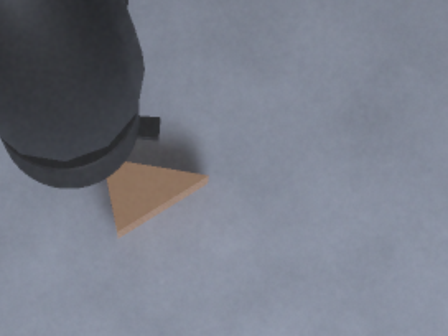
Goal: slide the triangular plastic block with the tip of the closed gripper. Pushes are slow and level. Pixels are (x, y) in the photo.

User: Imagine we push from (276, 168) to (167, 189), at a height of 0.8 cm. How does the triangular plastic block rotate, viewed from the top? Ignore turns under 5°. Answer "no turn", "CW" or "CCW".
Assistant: no turn
